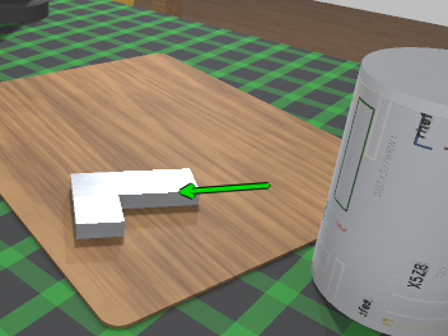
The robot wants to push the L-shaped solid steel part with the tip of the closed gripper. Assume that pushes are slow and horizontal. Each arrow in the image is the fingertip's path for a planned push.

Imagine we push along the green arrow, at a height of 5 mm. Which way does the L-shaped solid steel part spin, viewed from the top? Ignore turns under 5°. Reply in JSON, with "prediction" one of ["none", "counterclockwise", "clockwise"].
{"prediction": "none"}
